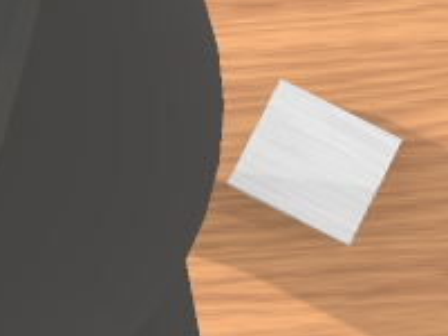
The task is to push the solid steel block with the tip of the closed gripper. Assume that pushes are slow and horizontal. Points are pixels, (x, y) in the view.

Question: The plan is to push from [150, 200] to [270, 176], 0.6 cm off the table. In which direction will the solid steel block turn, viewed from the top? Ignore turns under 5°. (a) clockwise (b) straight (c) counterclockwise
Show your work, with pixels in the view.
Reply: In the view, it goes mostly right.
The center of mass is at [316, 165].
The push's line passes through the center of mass.
Pushing right, through the center of mass, slides it with almost no turn.
Answer: b
